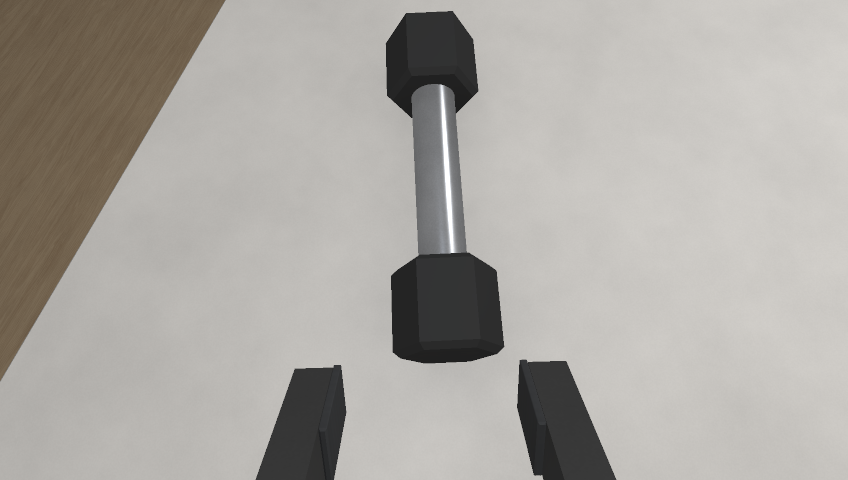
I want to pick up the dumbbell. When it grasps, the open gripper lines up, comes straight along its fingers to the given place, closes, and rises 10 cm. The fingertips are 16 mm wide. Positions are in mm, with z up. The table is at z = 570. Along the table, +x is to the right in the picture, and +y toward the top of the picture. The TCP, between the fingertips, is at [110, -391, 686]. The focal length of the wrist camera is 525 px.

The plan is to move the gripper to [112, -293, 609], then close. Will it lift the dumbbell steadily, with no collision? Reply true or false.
false
